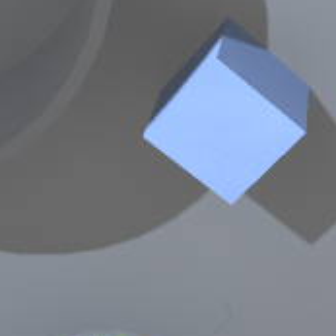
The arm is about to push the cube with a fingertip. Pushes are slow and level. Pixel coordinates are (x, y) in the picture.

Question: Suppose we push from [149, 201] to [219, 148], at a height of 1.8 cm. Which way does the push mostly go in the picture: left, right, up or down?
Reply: right

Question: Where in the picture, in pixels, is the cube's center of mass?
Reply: [229, 110]

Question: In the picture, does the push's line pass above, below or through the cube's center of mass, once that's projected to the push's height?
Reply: Below it

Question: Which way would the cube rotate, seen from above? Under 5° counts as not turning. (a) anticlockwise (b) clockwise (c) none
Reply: a
